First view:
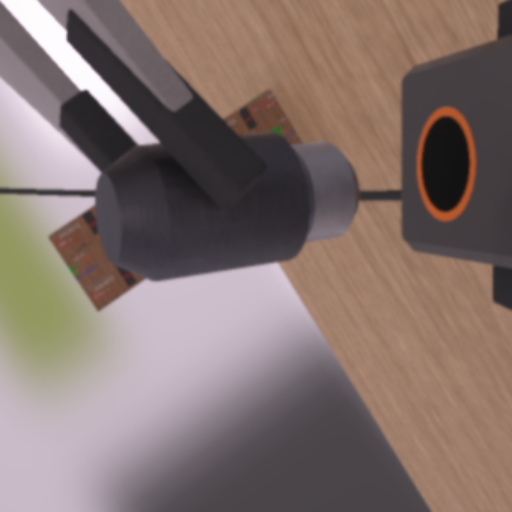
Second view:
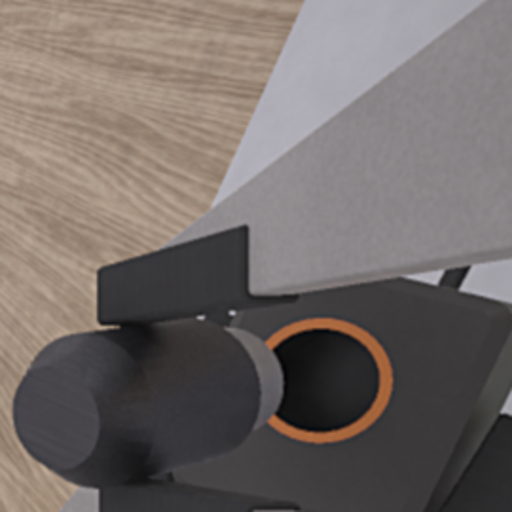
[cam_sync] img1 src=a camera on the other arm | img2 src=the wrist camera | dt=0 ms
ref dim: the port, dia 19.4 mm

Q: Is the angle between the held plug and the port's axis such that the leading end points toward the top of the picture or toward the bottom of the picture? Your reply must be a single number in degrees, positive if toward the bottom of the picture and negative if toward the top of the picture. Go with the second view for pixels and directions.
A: -8
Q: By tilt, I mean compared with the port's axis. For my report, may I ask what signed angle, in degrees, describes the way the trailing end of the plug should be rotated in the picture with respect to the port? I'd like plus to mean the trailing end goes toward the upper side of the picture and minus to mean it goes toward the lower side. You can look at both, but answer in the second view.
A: +8°
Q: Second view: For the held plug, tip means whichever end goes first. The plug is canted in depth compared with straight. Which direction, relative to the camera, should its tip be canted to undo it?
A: Away from the camera
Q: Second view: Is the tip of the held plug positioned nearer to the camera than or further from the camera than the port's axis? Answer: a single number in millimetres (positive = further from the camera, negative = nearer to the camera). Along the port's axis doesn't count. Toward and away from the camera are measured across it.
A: 5.4
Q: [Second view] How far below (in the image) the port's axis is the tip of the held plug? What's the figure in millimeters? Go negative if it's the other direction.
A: -0.1
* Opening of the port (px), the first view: (444, 163)
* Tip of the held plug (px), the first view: (340, 187)
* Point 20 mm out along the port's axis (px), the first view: (349, 162)
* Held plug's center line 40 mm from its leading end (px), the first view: (145, 213)
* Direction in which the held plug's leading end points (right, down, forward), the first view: [0.94, -0.10, 0.32]
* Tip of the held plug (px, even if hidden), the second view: (236, 379)
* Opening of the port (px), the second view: (317, 380)
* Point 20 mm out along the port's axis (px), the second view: (276, 380)
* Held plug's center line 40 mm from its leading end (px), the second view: (84, 411)
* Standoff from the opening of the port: 22.5 mm
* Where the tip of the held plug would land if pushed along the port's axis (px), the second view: (284, 379)
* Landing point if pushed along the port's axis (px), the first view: (448, 189)
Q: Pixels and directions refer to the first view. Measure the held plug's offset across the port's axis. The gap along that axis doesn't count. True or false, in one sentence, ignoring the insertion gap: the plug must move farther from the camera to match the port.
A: True, it must move farther from the camera.
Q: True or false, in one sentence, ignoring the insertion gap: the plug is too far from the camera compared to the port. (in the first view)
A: False, it is not too far from the camera.
